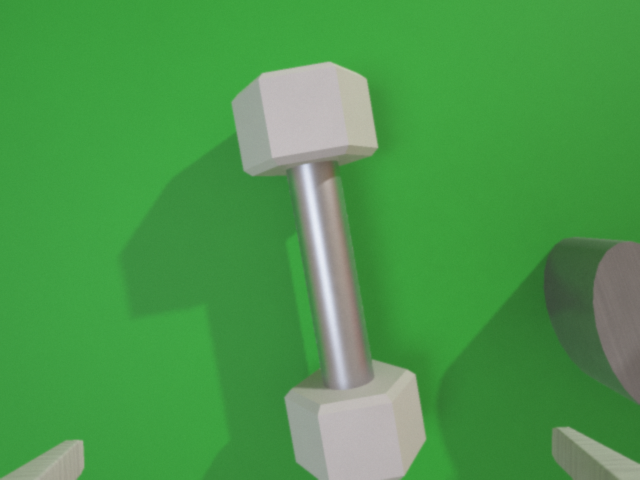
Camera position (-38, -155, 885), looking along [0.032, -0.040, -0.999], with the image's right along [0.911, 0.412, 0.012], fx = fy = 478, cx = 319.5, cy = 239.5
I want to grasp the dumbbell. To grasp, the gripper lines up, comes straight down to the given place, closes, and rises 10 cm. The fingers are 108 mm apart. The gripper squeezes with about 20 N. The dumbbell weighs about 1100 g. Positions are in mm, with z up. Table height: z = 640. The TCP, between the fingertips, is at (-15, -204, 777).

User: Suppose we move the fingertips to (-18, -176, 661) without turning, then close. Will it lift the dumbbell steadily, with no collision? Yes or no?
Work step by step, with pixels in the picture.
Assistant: Open fingertips: (219, 275) and (448, 270)
Their height above the table: 21 mm
Way in: clear.
The fingers overlap it by 18 mm from their tips.
Width at the pads: 25 mm
Once gripped, the pads press on it about 10° from head-on.
Weight: about 1100 g
Center of mass: (330, 274), 1 mm horizontally from the middle of where it's gripped
The pads can hold that.
Answer: Yes
